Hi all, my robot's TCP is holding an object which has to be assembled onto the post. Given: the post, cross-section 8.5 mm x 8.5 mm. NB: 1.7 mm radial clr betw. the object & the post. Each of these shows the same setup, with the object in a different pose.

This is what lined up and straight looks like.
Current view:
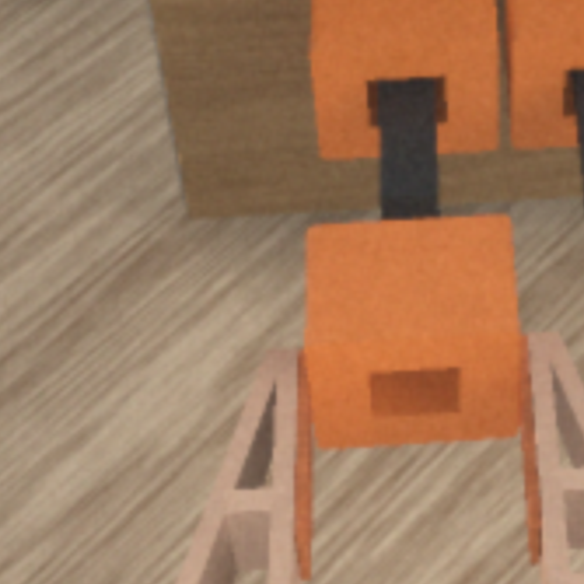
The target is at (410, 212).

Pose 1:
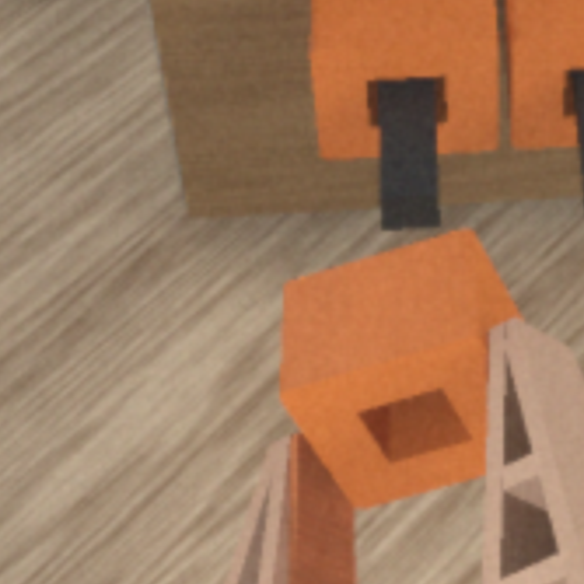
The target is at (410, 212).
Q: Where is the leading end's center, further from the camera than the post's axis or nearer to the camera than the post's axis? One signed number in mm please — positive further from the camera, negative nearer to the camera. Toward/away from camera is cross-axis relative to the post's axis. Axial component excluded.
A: +3
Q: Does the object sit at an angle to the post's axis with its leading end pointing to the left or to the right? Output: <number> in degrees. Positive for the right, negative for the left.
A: 0
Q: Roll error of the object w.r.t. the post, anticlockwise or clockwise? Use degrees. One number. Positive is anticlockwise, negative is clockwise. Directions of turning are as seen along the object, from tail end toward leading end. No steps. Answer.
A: +19
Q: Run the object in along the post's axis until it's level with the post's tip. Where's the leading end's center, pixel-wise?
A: (409, 223)

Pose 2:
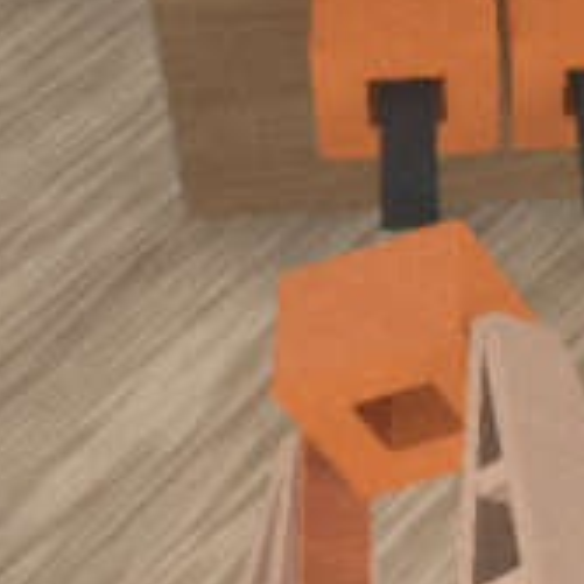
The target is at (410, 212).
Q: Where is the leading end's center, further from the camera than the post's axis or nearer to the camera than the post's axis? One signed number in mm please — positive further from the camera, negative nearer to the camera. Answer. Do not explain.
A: 0
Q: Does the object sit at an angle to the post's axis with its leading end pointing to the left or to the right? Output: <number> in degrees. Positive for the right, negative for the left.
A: +3
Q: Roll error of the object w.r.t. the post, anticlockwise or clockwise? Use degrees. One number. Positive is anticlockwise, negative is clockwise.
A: +25
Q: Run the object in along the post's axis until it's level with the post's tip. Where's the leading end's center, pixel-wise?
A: (411, 211)

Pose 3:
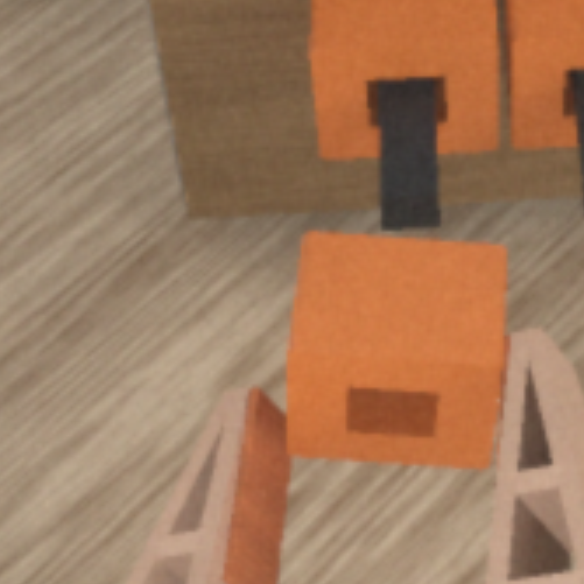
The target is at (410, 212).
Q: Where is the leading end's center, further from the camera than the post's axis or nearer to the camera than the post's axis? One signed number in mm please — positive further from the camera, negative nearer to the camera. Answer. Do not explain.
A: 0
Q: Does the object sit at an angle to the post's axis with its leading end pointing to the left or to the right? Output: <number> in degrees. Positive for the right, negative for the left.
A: +6
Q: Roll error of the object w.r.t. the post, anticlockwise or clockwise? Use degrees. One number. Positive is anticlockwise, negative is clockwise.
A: -4
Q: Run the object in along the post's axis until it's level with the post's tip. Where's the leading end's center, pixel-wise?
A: (400, 214)

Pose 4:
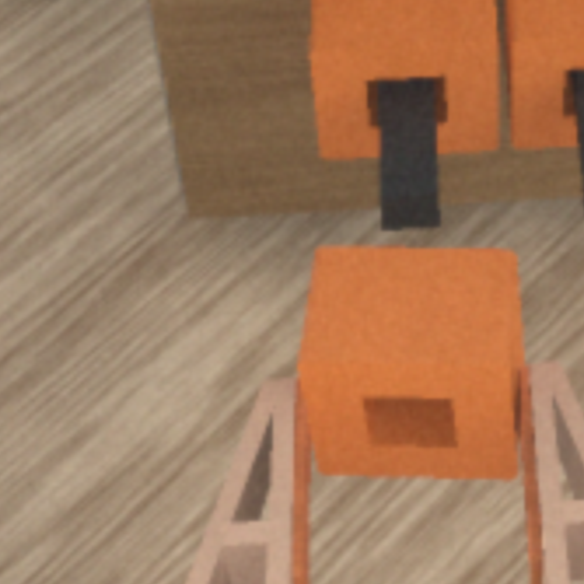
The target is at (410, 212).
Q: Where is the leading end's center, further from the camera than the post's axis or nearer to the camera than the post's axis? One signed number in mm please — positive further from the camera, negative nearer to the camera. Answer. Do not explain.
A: +4
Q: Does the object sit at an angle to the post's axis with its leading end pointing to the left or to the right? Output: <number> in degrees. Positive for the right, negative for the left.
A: +7
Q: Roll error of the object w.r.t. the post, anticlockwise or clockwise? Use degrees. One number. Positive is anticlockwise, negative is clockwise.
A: +3
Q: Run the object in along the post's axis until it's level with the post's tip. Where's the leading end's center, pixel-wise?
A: (420, 229)

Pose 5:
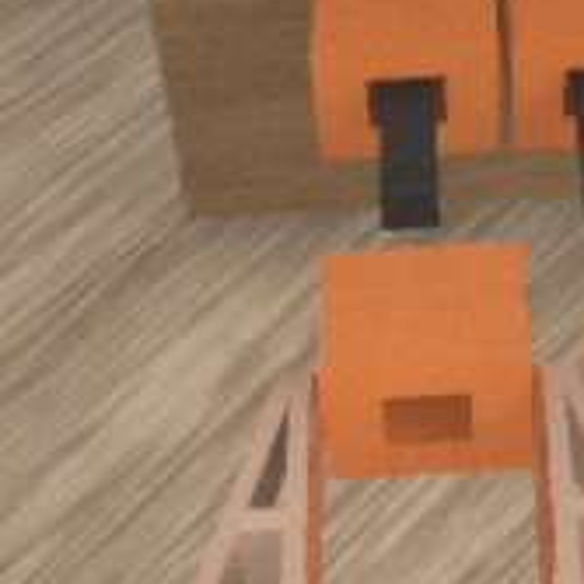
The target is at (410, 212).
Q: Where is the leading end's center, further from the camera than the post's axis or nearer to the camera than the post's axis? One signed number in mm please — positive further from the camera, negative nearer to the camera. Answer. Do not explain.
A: +5
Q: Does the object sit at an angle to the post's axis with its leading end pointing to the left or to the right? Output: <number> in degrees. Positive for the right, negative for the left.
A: +1
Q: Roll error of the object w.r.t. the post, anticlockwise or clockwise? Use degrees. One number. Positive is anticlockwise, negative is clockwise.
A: +1
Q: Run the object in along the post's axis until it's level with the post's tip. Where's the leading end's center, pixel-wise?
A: (422, 230)

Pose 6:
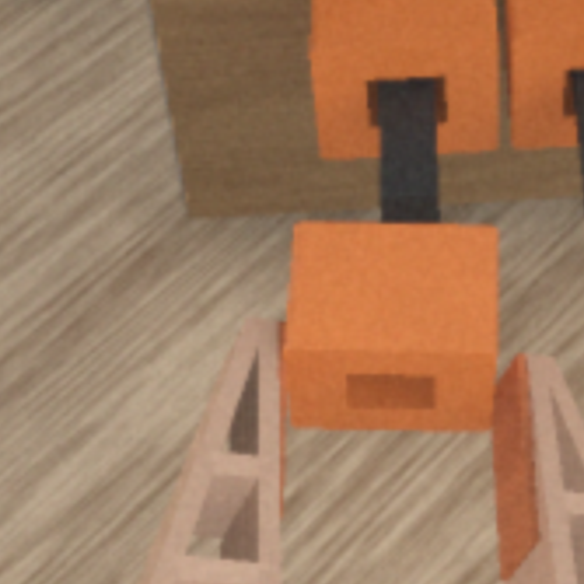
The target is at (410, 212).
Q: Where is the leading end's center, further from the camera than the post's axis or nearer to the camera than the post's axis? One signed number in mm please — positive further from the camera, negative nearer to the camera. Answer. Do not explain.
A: 0
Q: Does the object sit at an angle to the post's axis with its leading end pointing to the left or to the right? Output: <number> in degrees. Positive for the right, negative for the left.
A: +4
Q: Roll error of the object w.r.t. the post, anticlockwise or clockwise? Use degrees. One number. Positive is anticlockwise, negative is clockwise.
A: -2
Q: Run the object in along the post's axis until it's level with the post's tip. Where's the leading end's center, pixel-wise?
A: (395, 214)

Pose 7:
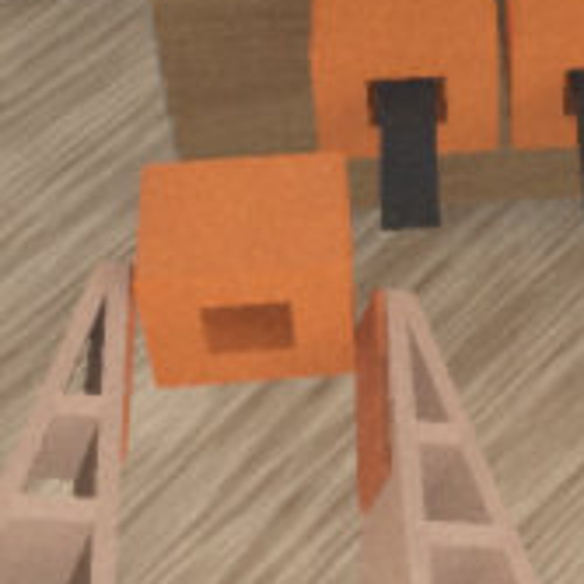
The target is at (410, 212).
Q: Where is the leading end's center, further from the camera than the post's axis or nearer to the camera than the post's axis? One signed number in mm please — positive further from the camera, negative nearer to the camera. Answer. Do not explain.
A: -3
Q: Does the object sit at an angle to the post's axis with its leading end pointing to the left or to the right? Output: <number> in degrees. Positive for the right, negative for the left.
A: -1
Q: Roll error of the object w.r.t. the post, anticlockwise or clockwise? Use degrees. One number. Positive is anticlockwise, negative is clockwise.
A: 0
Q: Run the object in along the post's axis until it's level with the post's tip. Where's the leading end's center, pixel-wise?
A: (251, 203)
